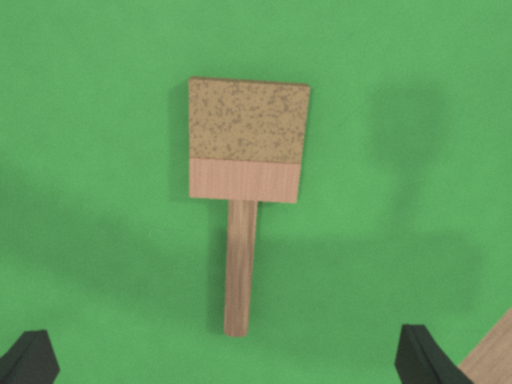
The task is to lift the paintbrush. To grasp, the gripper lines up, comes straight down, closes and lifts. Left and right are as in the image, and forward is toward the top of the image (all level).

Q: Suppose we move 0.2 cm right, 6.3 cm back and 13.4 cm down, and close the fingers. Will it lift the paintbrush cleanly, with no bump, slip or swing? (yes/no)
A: yes
